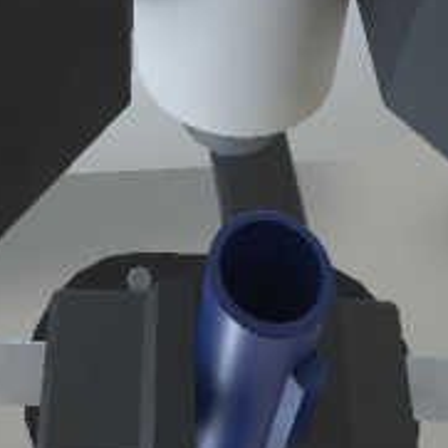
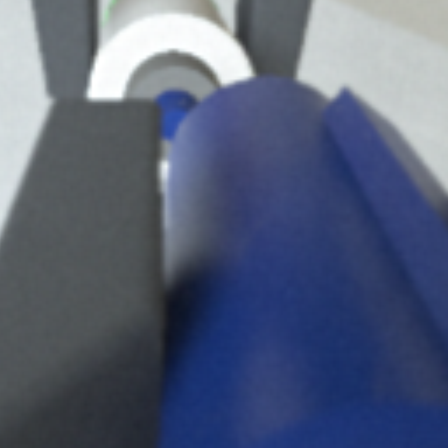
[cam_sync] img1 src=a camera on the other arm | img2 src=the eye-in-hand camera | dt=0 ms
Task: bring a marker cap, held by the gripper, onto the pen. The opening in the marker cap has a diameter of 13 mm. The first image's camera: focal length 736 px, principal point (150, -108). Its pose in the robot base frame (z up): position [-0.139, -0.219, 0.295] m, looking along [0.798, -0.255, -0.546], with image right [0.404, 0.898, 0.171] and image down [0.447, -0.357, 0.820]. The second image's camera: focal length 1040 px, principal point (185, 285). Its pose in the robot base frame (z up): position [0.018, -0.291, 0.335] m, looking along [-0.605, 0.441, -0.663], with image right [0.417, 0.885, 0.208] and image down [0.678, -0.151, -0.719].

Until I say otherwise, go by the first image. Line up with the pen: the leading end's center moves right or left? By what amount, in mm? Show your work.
Leading end at (270, 269), pen at (228, 143)
Gap along the axis ≈ 23.3 mm
Pushed straight on, it lands at (288, 155)
Its miss has a component of 61.1 px right
Scale that way ≈ 9.35 px/mm
Offset = 61.1 / 9.35 = 6.5 mm
Final answer: Left, 6.5 mm
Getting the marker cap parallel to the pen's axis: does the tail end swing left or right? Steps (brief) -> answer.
Leading end at (270, 269)
50 mm back along its center line: (235, 419)
If it were straight, that would be at (245, 429)
The difference has a component of 11.2 px left
At about 6.21 px/mm, that's 11.2 / 6.21 = 1.8 mm
Its tail end leans asin(1.8 / 50) = 2° that way, so its leading end points right
Final answer: Right
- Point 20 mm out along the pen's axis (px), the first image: (220, 243)
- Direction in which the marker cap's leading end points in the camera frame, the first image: [0.02, -0.80, -0.59]
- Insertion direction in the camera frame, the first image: [-0.01, -0.82, -0.57]
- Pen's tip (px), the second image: (177, 126)
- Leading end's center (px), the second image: (264, 172)
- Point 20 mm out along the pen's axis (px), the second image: (185, 178)
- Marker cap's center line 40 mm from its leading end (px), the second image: (331, 417)
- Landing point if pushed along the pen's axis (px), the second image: (239, 112)
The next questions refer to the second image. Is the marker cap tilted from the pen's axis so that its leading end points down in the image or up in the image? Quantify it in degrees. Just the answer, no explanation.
Up, 2 degrees
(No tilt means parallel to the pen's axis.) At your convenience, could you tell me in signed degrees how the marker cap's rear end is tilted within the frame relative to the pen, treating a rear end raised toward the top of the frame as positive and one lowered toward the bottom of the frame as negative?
-2°
